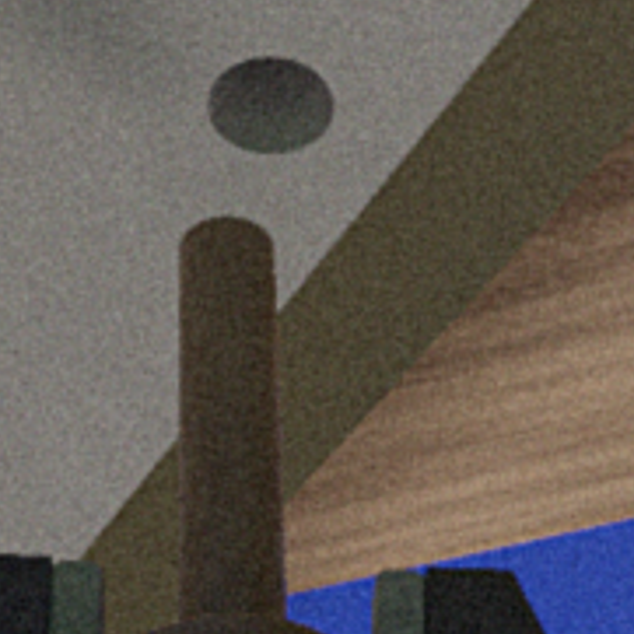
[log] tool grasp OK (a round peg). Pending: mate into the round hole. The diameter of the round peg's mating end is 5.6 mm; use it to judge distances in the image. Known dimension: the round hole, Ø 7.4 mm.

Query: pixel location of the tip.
(226, 246)

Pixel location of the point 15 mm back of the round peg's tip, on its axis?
(230, 448)

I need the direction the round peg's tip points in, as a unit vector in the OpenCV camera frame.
[-0.03, -0.84, 0.54]

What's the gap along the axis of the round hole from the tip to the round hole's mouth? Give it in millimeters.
7.5 mm

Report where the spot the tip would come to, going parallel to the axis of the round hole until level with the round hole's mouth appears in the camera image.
(229, 153)

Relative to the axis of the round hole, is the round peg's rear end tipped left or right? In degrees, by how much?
2° right

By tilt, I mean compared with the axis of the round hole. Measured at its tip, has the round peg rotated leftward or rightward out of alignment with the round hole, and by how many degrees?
Leftward, 2°

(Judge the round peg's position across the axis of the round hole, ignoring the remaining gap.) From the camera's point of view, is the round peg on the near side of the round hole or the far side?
The far side.

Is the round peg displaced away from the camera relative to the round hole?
Yes

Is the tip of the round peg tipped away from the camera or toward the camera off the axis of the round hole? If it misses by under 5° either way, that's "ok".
ok

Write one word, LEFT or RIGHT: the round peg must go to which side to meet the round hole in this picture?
RIGHT

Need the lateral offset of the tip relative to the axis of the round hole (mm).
4.4
